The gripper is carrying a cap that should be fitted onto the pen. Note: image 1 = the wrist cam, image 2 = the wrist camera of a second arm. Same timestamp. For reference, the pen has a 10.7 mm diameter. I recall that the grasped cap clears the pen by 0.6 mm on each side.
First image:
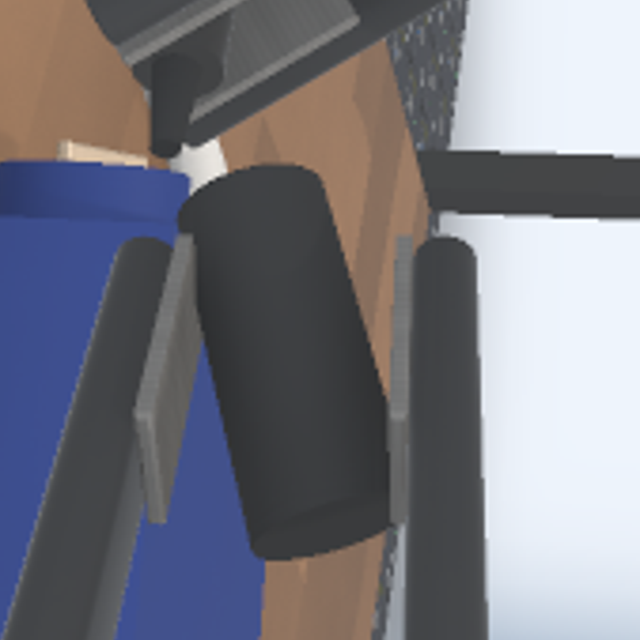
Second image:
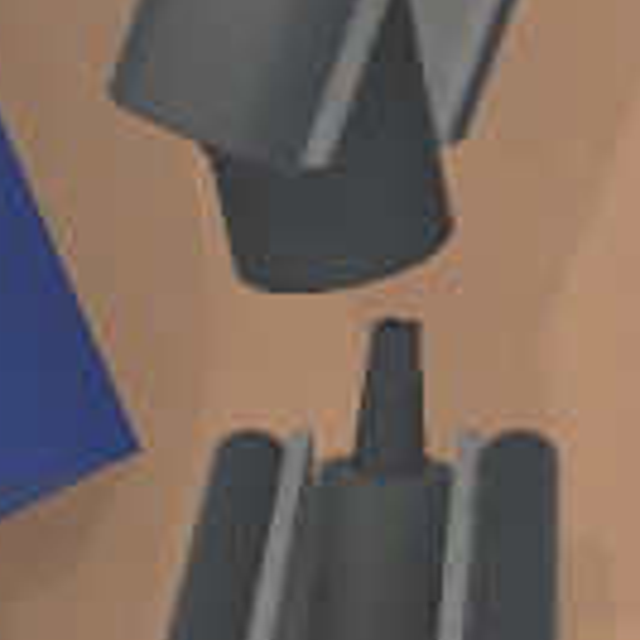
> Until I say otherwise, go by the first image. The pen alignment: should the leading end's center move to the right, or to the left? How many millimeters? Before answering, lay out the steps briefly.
Leading end at [250, 201], pen at [164, 149]
Gap along the axis ≈ 6.0 mm
Pushed straight on, it lands at [255, 152]
Its miss has a component of 90.4 px to the right
Scale that way ≈ 10.15 px/mm
Offset = 90.4 / 10.15 = 8.9 mm
=> left, 8.9 mm
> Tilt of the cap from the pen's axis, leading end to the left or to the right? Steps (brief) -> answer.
Leading end at [250, 201]
30 mm back along its center line: [328, 502]
If it were straight, that would be at [219, 498]
The difference has a component of 111.7 px to the right
At about 11.85 px/mm, that's 111.7 / 11.85 = 9.4 mm
Its tail end leans asin(9.4 / 30) = 18° that way, so its leading end points to the left
=> left
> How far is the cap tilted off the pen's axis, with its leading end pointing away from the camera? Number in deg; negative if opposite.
-5
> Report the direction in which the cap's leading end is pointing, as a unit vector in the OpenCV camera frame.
[-0.29, -0.78, 0.56]
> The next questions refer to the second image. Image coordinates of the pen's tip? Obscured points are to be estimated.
[397, 322]
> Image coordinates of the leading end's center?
[345, 250]
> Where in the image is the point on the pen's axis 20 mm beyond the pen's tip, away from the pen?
[414, 37]
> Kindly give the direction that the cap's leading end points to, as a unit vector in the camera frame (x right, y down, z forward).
[0.16, 0.95, 0.27]
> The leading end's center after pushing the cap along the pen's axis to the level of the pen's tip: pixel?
[340, 341]
